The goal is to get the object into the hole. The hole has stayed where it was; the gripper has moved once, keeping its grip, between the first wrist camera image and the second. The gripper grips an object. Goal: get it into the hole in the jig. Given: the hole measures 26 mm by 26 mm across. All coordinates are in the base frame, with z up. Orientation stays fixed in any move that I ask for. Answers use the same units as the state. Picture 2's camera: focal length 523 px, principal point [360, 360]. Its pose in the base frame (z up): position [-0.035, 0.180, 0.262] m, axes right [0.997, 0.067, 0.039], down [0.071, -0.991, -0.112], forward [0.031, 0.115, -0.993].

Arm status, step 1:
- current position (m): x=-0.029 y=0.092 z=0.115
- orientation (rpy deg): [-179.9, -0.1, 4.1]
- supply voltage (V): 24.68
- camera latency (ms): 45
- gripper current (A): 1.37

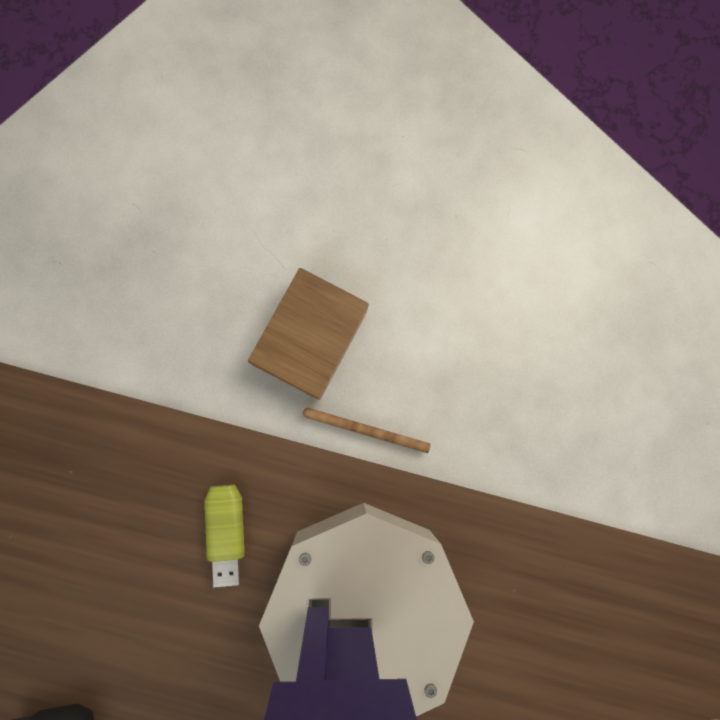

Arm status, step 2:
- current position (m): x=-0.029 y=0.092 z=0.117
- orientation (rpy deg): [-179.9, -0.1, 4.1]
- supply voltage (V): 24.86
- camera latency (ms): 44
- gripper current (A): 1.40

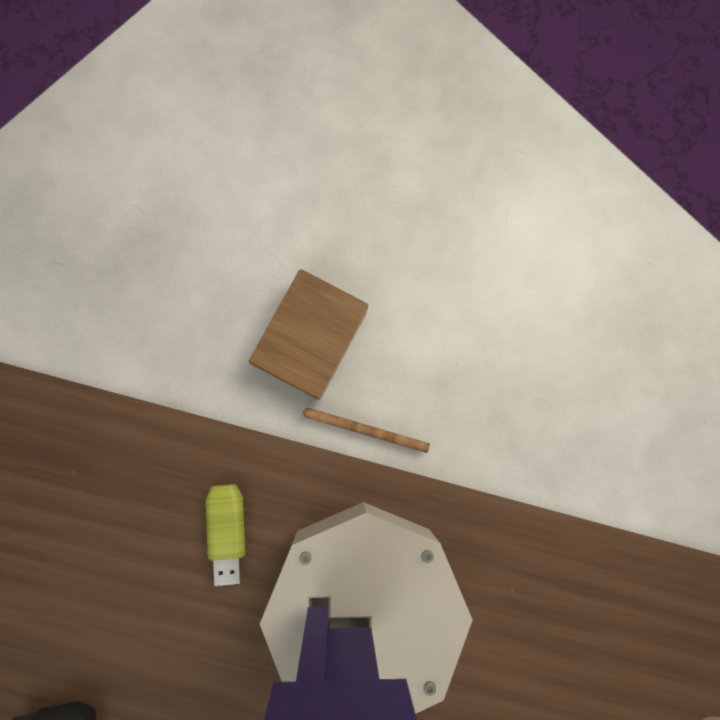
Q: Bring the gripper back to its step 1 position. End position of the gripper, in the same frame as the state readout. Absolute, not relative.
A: x=-0.029 y=0.092 z=0.115

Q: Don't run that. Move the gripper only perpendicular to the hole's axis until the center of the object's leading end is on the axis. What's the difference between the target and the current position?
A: x=0.000 y=0.000 z=0.000
